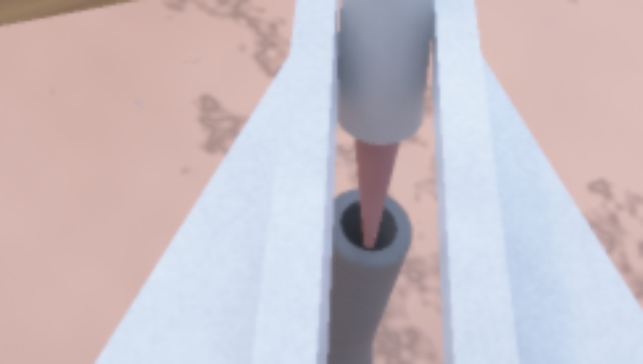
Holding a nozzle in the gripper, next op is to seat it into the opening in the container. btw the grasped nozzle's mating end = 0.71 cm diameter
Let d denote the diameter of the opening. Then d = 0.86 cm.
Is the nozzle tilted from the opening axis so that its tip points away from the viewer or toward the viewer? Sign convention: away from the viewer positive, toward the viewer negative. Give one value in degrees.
-6
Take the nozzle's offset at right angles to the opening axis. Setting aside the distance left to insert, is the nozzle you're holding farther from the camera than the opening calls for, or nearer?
Nearer
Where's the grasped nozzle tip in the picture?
[369, 244]
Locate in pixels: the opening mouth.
[368, 225]
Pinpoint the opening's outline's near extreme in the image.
[360, 248]
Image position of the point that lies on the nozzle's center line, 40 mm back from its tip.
[386, 15]
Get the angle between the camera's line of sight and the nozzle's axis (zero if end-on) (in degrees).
43 deg
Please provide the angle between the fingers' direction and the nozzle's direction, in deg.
99 deg
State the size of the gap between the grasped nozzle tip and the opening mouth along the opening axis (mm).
0.5 mm
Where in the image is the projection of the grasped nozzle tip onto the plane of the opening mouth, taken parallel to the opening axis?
[368, 246]
